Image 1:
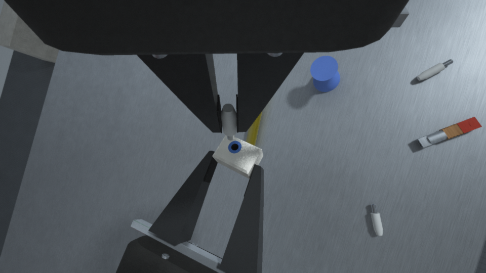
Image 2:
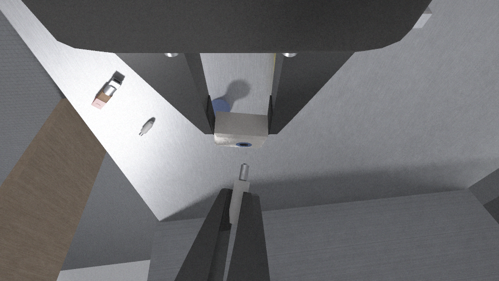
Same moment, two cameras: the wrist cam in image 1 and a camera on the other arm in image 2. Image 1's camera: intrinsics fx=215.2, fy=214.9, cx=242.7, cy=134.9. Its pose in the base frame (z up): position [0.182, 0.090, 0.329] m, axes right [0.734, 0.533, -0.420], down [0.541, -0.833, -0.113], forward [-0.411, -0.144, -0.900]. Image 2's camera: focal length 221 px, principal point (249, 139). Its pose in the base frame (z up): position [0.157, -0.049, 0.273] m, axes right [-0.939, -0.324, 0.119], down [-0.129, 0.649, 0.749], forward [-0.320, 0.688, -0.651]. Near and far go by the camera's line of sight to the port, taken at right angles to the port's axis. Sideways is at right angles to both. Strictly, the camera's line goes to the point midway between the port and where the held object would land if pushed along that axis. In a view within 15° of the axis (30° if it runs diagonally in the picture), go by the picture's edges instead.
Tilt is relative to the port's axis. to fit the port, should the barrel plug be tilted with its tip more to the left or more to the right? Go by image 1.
right
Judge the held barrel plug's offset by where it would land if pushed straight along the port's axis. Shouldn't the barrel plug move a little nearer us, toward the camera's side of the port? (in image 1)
Yes
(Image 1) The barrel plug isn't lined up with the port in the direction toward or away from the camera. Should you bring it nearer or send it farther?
Nearer
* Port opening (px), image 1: (234, 147)
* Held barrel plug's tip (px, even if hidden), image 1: (230, 137)
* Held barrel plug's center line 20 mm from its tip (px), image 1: (229, 123)
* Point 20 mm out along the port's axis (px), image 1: (229, 135)
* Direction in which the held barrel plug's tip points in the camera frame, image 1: [-0.01, 0.48, 0.88]
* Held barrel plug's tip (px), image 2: (245, 163)
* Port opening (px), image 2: (243, 144)
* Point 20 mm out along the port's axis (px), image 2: (242, 175)
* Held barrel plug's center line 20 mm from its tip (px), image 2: (239, 195)
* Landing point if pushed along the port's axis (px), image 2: (246, 145)
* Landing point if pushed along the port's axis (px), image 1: (234, 144)
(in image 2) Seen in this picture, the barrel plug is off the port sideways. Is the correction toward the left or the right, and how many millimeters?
Toward the left, 1 mm
